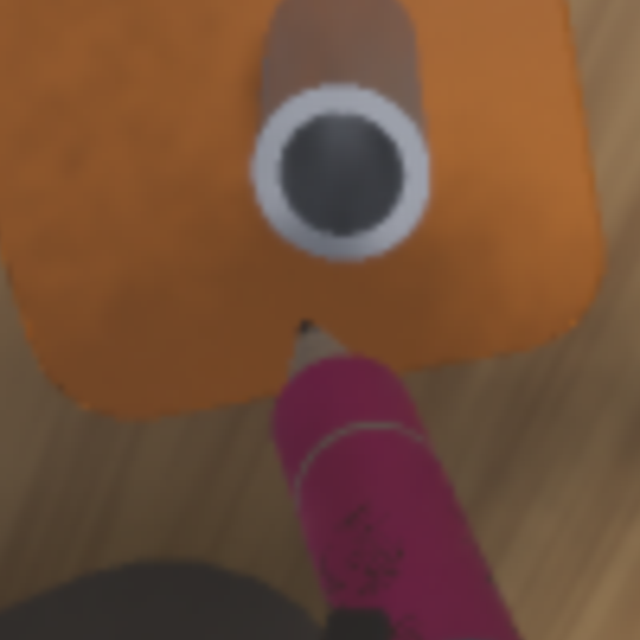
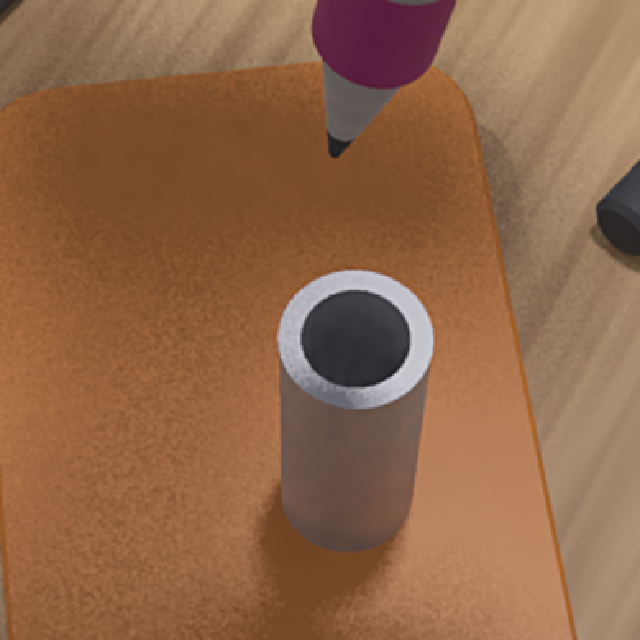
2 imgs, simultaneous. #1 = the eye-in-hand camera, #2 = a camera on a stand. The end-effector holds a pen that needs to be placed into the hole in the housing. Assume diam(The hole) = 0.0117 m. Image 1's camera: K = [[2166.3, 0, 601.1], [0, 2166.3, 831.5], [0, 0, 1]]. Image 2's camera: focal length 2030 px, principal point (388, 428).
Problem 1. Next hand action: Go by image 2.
Tilt the pen's tail end 9° left, pivoting on its leading end. Shift the pen 0.003 m right. Then slide it straight in.
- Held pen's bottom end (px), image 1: (305, 326)
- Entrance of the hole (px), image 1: (342, 174)
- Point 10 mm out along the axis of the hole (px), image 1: (342, 211)
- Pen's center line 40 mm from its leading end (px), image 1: (398, 562)
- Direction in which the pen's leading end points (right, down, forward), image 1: [-0.26, -0.56, 0.78]
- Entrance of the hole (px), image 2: (355, 338)
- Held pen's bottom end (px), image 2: (334, 153)
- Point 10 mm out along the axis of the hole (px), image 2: (358, 292)
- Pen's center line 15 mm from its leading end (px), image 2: (366, 57)
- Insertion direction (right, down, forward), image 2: [-0.04, 0.42, 0.91]
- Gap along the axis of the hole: 0.036 m
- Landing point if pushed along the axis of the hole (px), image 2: (328, 338)
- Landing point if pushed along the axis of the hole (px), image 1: (311, 176)
